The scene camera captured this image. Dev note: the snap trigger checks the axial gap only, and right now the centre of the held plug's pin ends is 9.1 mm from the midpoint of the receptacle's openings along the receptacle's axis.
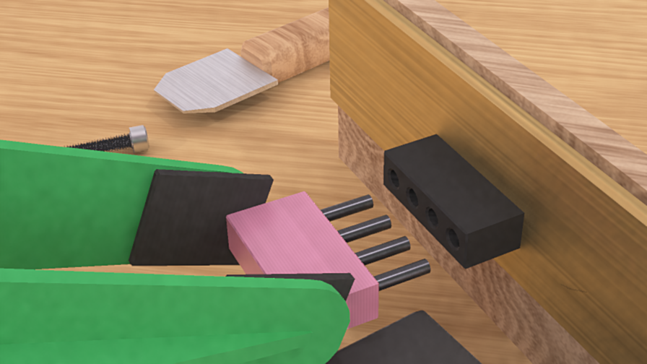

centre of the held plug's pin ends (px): [397, 232]
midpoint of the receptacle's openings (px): [421, 207]
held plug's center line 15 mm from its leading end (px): [333, 253]
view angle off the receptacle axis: 64.1°
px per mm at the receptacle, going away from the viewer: 2.0
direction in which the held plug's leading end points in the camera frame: [0.90, -0.28, 0.34]
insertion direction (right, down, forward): [0.89, -0.29, 0.36]
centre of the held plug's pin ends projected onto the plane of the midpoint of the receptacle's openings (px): [434, 219]
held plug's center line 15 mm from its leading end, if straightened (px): [334, 254]
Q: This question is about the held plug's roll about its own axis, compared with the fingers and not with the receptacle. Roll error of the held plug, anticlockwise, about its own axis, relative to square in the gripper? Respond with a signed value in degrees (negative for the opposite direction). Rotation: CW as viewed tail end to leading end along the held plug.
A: 0.0
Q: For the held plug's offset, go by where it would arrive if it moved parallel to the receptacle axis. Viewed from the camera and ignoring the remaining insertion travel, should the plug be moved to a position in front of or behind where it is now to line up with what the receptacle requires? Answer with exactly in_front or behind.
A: behind
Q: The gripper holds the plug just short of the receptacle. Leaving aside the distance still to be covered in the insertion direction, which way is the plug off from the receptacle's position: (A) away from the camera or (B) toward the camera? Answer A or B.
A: B
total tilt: 1.4°
